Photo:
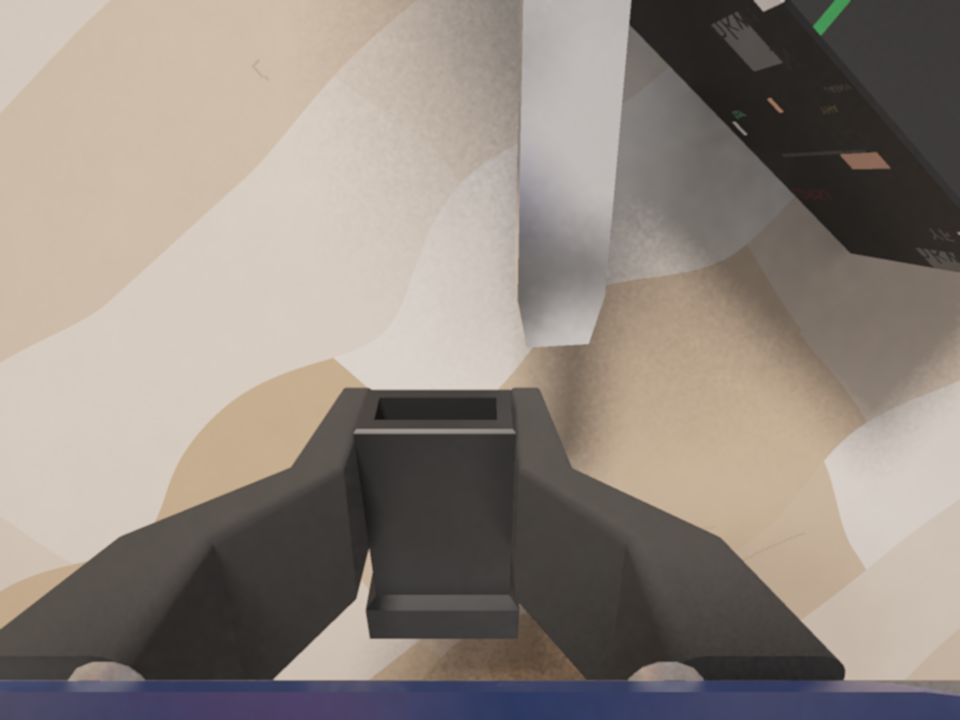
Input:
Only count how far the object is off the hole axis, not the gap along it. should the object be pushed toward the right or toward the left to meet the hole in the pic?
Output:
toward the left

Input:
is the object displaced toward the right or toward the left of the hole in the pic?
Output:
toward the right

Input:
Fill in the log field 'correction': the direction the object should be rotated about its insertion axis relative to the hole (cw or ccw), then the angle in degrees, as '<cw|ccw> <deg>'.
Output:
cw 6.6

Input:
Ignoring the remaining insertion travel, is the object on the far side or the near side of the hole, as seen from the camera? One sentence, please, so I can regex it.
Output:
It is on the far side.

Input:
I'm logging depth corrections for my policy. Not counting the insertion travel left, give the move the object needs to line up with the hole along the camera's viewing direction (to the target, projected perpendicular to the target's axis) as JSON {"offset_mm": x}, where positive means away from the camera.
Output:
{"offset_mm": -17.2}

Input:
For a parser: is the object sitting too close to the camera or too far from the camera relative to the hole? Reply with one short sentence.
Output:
It is too far from the camera.

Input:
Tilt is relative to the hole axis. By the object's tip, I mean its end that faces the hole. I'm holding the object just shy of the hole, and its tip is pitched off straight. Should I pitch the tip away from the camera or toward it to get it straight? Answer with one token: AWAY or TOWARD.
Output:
AWAY

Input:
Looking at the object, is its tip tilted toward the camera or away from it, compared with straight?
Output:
toward
